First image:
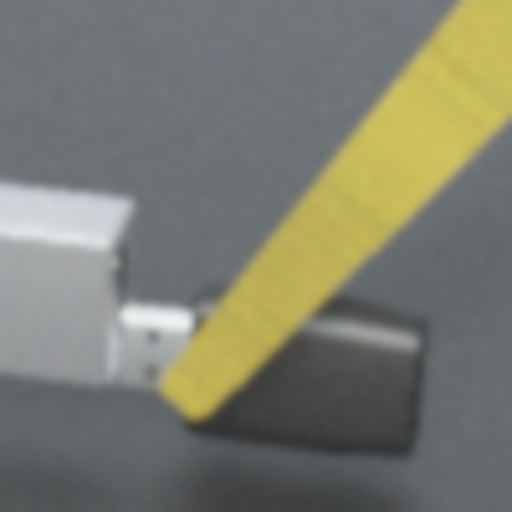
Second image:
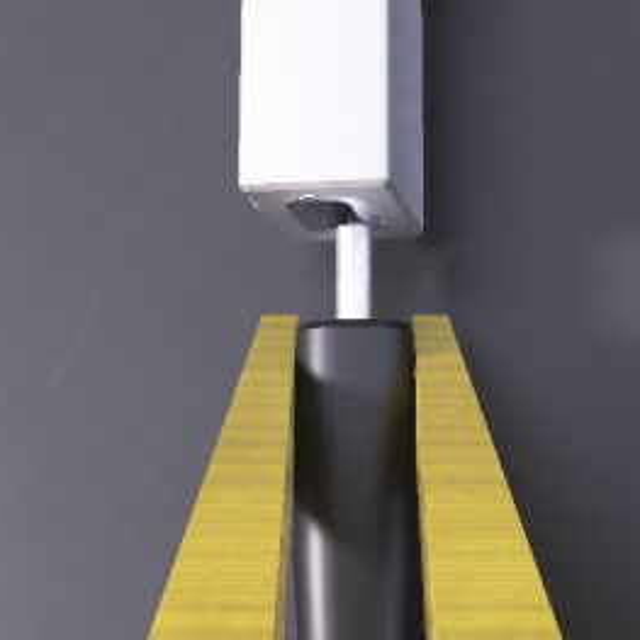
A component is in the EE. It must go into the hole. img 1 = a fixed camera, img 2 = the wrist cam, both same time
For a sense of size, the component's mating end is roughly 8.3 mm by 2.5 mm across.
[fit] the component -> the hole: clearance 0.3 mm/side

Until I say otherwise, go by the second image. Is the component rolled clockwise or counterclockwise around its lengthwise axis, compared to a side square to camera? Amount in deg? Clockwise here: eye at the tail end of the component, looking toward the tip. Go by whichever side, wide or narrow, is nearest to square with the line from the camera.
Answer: 0°
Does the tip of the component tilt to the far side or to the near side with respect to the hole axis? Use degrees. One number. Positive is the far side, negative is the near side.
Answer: 0
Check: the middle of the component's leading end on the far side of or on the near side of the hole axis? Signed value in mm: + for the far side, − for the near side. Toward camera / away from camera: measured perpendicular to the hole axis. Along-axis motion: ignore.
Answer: 5.4
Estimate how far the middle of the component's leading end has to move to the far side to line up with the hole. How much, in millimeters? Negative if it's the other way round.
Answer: -5.4
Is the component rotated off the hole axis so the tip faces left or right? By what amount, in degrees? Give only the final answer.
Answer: 0°
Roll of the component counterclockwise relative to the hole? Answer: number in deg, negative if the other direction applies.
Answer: -10
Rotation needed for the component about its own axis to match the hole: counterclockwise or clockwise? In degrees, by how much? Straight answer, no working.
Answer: counterclockwise, 10°
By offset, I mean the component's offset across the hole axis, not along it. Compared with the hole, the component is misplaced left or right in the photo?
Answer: Right
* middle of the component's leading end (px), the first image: x=121, y=346
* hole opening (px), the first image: x=120, y=294
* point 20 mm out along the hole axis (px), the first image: x=333, y=322
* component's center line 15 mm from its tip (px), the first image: x=279, y=367
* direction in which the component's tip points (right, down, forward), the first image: [-0.94, -0.12, 0.33]
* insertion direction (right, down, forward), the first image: [-0.94, -0.12, 0.33]
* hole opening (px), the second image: x=335, y=215
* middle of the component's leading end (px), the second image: x=354, y=235
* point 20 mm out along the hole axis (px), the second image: x=334, y=525
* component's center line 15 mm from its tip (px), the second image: x=354, y=457
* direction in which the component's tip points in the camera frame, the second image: [0.00, -0.95, 0.30]
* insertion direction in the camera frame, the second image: [0.00, -0.95, 0.30]
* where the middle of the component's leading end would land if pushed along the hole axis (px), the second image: x=354, y=233
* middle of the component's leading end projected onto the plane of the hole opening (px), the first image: x=119, y=346
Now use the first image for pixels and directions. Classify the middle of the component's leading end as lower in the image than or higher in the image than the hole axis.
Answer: lower
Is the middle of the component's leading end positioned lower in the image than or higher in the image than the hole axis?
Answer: lower
